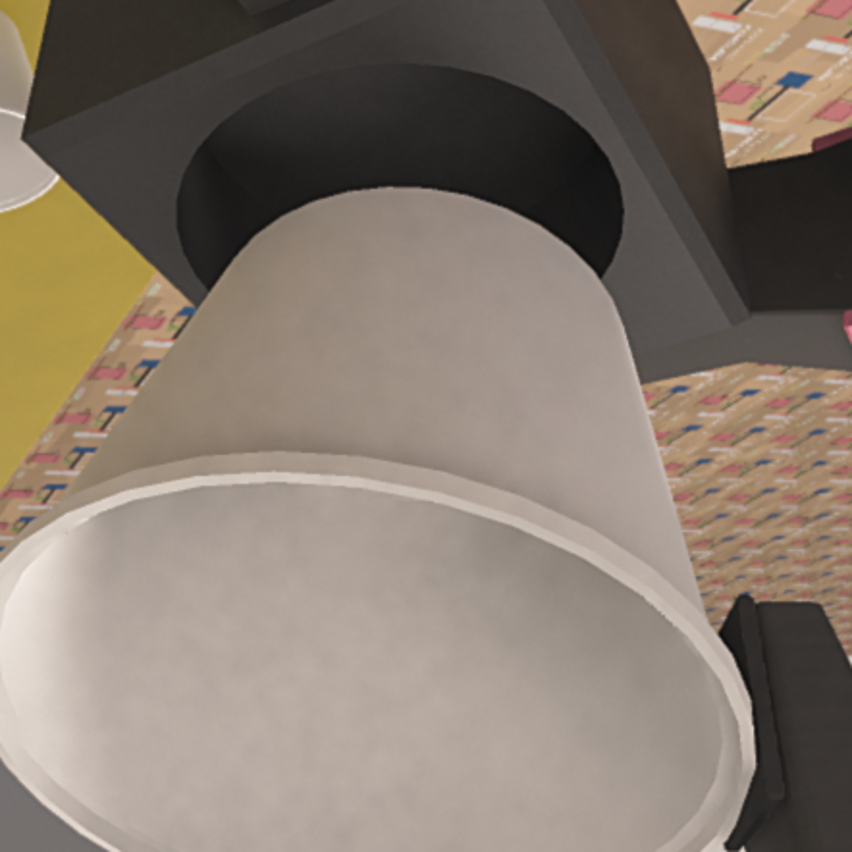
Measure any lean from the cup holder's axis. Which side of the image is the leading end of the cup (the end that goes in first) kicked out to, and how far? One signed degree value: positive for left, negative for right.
-6.9°

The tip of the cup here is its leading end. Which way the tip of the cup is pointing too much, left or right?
It points too much to the right.

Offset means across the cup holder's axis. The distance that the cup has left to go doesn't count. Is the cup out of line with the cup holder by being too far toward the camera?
No

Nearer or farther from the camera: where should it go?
nearer

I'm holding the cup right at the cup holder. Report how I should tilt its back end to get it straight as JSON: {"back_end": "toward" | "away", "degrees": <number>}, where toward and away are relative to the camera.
{"back_end": "away", "degrees": 11.7}

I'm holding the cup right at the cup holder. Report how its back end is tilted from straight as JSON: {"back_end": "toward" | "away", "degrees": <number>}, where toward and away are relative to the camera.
{"back_end": "toward", "degrees": 11.7}

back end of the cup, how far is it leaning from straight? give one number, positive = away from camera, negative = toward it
-11.7°

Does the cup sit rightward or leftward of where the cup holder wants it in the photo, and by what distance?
Rightward, 2 mm

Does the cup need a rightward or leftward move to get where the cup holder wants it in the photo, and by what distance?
Leftward, 2 mm

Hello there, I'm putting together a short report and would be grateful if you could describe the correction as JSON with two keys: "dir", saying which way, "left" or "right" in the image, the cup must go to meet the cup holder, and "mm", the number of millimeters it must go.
{"dir": "left", "mm": 2}
